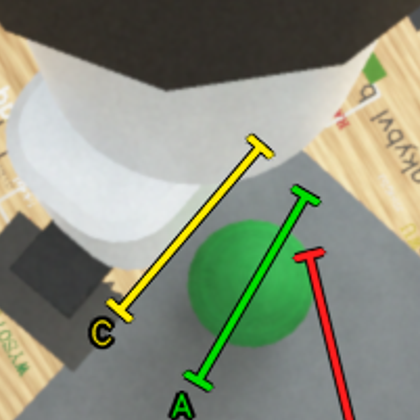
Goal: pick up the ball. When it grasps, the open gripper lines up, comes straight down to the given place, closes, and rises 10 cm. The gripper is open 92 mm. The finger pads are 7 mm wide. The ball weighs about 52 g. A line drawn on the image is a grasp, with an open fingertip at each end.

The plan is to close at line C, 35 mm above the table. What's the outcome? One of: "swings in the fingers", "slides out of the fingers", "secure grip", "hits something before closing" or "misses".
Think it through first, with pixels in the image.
Open fingertips: (119, 310) and (260, 146)
Way in: clear.
Between the pads: nothing. They close 5 mm to the side of it.
Answer: misses
